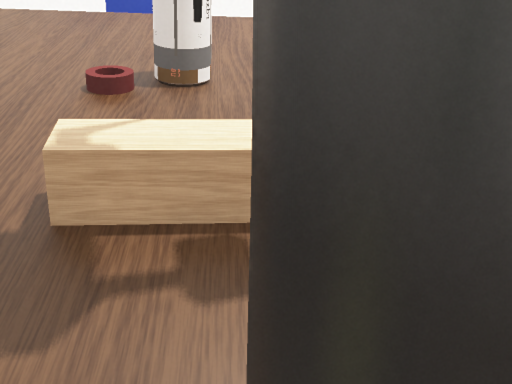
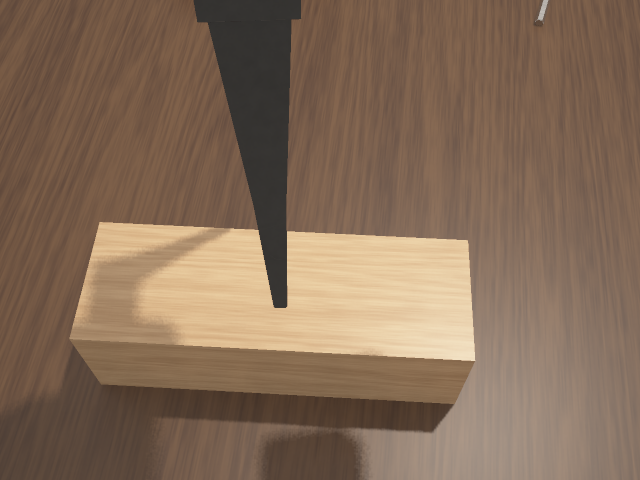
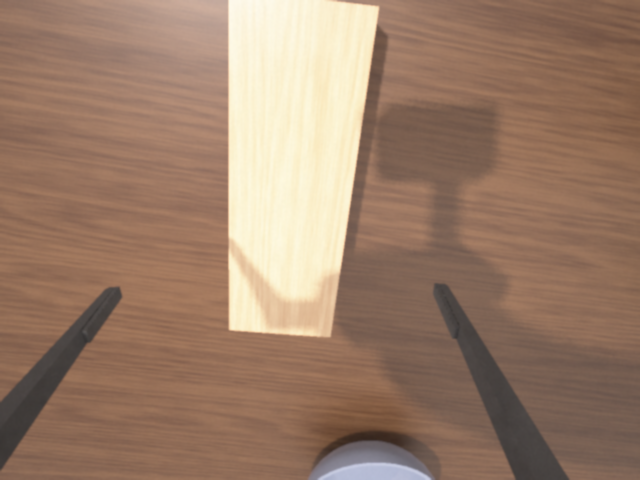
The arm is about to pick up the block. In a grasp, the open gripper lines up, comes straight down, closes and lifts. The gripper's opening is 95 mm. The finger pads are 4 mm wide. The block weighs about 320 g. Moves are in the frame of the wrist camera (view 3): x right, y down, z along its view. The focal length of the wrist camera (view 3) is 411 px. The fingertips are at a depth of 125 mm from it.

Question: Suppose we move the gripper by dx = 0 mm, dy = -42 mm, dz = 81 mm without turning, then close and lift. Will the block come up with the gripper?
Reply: Yes

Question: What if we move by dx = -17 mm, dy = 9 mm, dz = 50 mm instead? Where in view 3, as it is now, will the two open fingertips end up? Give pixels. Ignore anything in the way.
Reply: [139, 297] and [361, 295]

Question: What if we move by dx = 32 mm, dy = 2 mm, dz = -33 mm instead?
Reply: [193, 320] and [614, 315]

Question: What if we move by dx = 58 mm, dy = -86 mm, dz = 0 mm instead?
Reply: [312, 9] and [623, 6]

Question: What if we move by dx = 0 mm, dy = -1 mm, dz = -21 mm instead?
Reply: [81, 296] and [455, 292]

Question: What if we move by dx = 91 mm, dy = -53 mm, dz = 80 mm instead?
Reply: [381, 164] and [571, 162]

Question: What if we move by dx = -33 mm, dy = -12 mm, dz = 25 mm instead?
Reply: [65, 249] and [325, 246]
